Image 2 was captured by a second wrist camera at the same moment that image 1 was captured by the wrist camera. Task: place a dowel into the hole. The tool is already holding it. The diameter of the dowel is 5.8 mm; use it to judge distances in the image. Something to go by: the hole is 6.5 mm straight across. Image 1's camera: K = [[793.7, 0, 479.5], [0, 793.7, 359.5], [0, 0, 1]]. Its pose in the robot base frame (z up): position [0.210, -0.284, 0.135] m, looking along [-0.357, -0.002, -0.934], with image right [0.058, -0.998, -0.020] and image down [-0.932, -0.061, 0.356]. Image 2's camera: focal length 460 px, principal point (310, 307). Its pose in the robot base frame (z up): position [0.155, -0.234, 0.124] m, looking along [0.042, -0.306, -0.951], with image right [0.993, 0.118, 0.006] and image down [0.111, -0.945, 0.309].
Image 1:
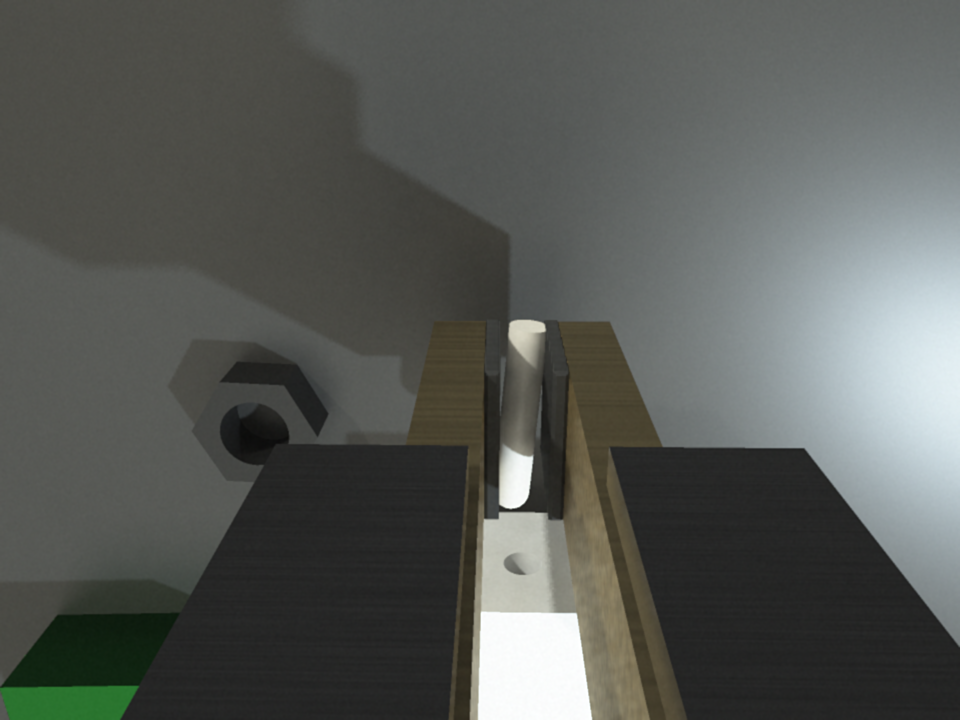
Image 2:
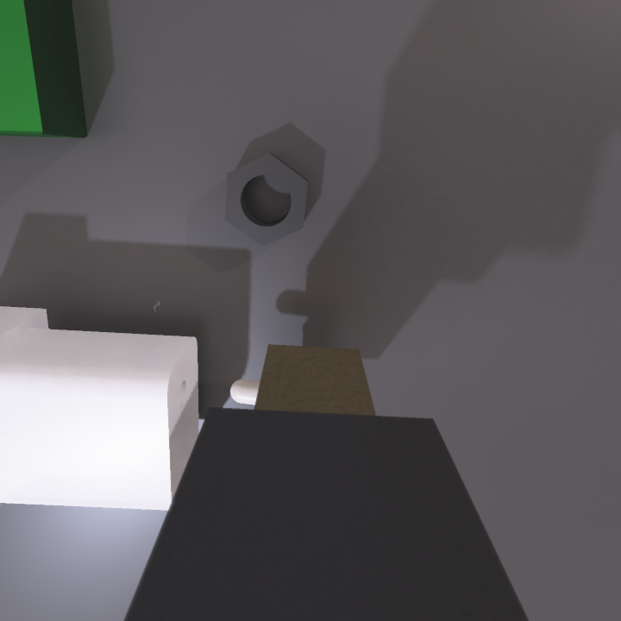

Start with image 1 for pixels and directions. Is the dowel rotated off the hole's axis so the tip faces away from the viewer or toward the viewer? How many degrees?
Away, 0.1°

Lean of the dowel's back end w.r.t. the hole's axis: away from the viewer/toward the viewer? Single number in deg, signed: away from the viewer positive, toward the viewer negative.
-0.1

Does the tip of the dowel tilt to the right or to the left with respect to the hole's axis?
Left

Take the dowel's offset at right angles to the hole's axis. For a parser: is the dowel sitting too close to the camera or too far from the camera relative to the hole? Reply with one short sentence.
It is too close to the camera.
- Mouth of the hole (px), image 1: (522, 563)
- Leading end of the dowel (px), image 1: (509, 505)
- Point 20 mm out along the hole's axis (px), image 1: (525, 458)
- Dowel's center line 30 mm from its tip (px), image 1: (528, 331)
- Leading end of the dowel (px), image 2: (230, 389)
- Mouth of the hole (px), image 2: (183, 393)
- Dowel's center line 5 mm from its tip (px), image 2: (251, 392)
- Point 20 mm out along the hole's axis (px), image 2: (263, 397)
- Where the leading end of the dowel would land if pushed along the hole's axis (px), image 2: (181, 387)
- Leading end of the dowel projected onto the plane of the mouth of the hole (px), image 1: (508, 567)

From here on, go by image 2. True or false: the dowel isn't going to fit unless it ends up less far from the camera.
False

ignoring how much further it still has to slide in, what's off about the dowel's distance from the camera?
it's too close
